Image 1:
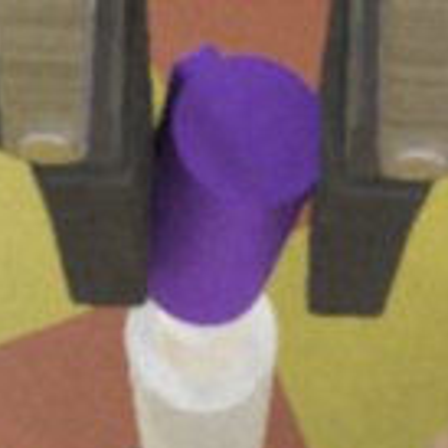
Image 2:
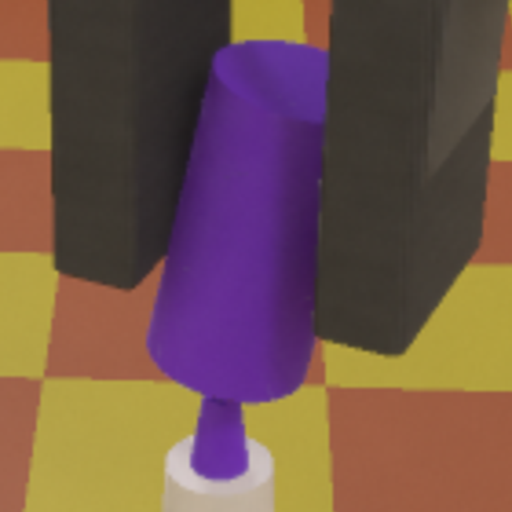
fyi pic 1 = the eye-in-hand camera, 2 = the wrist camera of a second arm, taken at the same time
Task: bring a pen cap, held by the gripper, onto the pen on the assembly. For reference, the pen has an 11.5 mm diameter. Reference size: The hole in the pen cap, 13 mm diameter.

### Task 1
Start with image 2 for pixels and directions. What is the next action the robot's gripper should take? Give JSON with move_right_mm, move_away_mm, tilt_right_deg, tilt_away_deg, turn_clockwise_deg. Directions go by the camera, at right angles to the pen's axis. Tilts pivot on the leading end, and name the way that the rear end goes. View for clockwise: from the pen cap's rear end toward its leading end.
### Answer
{"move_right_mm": -0.3, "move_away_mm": -0.6, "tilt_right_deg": -11, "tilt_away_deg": -2, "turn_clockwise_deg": 0}
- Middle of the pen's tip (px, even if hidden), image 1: [201, 279]
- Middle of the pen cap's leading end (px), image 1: [201, 263]
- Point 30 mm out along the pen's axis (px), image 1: [199, 174]
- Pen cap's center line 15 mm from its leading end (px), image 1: [225, 199]
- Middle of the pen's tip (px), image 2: [221, 393]
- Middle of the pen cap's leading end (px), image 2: [225, 358]
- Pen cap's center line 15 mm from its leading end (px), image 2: [262, 220]
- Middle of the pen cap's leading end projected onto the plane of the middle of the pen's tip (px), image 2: [224, 389]
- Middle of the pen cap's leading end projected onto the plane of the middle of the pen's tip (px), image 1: [201, 273]
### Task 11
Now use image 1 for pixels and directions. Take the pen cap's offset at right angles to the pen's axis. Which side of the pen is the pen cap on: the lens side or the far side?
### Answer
the far side
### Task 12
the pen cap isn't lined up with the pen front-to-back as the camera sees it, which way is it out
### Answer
back, away from the camera
